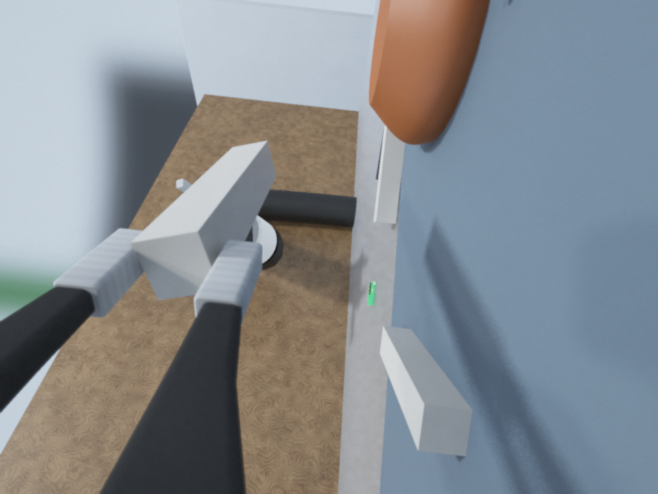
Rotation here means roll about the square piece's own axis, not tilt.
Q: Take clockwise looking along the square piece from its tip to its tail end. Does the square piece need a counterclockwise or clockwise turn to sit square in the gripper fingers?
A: counterclockwise
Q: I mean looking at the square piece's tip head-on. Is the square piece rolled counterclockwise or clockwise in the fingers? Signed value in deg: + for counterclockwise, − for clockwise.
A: -17
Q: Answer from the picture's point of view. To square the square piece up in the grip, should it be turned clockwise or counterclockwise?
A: clockwise
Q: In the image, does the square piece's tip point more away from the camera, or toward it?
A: away
